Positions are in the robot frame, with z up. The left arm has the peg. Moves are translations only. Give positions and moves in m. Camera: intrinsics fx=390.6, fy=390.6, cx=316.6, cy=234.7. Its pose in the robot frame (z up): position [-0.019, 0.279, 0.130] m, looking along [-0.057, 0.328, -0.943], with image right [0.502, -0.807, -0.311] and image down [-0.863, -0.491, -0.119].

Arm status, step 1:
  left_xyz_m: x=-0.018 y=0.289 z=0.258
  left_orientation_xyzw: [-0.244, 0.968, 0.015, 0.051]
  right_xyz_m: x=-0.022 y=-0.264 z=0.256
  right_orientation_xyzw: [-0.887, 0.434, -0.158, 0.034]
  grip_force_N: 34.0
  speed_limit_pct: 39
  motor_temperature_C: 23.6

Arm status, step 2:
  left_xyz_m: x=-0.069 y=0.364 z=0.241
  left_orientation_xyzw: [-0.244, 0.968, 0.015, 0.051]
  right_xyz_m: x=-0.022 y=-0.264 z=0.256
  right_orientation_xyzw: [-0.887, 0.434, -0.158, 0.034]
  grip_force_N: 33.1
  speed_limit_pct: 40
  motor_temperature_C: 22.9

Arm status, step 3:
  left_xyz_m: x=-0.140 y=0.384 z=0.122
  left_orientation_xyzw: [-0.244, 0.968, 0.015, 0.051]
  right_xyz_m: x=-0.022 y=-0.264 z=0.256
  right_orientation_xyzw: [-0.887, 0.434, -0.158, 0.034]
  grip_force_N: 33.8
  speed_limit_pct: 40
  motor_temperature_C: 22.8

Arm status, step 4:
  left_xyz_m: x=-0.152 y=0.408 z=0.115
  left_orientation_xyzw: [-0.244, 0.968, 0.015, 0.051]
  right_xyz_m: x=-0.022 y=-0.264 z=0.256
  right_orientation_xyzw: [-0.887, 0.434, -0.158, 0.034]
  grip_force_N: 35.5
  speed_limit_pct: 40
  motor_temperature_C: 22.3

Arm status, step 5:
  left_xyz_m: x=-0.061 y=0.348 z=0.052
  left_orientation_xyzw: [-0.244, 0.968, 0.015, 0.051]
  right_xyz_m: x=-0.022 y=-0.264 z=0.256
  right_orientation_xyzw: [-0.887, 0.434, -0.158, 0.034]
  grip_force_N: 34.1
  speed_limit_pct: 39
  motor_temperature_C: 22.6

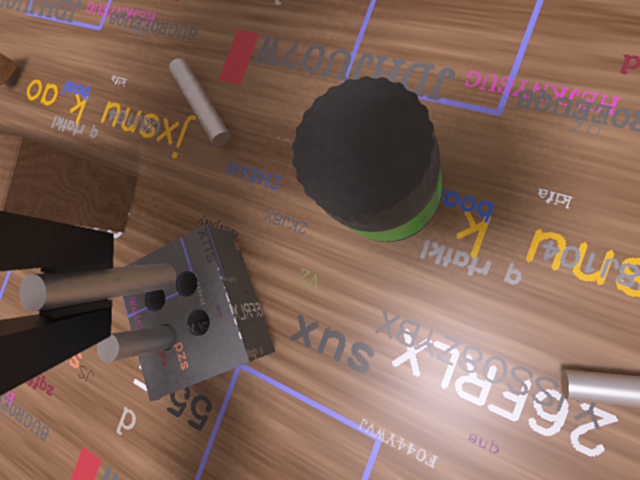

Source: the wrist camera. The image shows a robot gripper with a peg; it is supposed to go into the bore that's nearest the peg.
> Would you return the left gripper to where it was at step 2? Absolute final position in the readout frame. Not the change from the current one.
x=-0.069 y=0.364 z=0.241
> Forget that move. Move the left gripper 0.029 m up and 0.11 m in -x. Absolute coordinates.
x=-0.171 y=0.348 z=0.081
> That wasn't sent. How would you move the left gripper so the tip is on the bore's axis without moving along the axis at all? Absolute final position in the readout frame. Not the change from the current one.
x=-0.063 y=0.347 z=0.052
